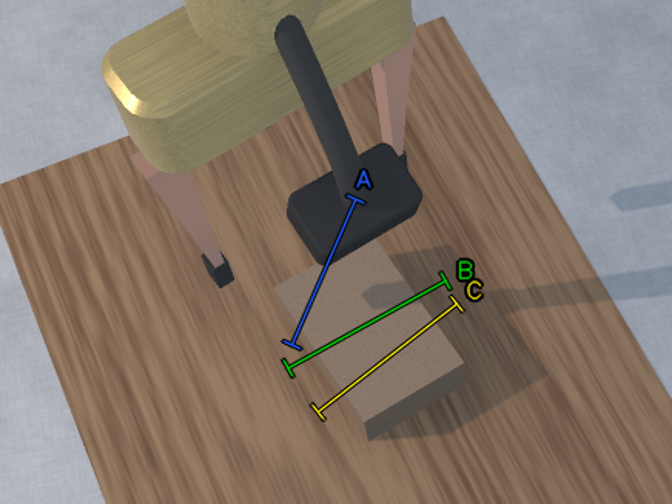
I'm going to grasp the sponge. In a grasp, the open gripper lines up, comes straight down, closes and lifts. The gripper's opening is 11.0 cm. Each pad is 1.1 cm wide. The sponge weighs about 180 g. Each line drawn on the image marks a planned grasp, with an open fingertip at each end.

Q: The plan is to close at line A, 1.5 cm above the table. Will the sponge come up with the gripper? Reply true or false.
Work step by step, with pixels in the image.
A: Open fingertips: [291, 344] and [355, 199]
Way in: clear.
The fingers overlap it by 1.5 cm from their tips.
They meet a corner or a slope.
That's too steep for friction to hold.
Answer: false
